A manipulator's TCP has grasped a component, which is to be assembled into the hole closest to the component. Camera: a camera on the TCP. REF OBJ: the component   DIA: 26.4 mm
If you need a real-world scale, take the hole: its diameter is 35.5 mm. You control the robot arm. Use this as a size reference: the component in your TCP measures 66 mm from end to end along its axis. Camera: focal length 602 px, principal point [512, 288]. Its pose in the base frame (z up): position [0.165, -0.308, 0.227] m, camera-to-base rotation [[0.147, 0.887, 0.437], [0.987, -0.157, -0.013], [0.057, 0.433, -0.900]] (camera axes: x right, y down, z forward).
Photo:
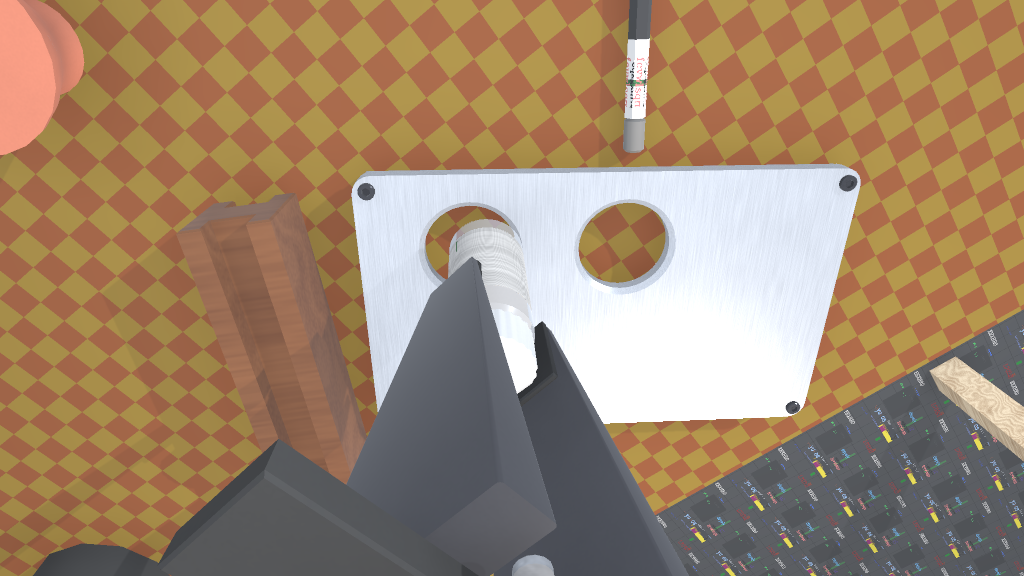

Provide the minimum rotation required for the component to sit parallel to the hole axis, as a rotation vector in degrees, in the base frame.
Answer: [-1, -9, 0]

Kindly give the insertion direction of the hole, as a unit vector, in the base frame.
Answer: [0.00, 0.00, -1.00]

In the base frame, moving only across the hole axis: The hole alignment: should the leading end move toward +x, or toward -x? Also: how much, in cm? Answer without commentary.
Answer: +x, 0.38 cm

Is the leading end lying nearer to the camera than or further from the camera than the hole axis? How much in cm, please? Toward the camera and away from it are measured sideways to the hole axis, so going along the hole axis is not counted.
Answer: nearer, 0.47 cm

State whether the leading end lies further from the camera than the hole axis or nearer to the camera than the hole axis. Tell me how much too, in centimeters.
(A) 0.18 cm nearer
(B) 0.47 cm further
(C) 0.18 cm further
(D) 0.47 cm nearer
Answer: D

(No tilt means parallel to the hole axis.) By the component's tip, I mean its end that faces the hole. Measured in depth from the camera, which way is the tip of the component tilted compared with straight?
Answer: Toward the camera

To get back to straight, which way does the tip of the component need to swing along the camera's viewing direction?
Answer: Away from the camera

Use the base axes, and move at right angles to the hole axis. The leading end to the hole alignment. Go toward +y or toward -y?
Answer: -y

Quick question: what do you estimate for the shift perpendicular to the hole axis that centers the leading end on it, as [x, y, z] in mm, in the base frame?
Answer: [3.8, -6.2, 0.0]

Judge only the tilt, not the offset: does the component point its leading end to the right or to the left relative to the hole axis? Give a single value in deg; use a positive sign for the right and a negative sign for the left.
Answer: 0

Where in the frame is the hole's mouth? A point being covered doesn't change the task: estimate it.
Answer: [470, 252]

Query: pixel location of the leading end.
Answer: [485, 248]

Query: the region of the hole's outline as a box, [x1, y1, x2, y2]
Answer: [424, 207, 516, 293]

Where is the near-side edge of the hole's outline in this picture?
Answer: [469, 207]

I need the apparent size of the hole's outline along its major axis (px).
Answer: 93 px

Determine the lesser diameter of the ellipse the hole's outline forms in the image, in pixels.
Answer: 86 px

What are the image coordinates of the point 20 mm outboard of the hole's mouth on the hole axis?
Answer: [470, 273]

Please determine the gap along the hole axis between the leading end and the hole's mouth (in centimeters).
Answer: 0.84 cm

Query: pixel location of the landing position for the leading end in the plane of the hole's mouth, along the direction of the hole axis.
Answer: [485, 240]
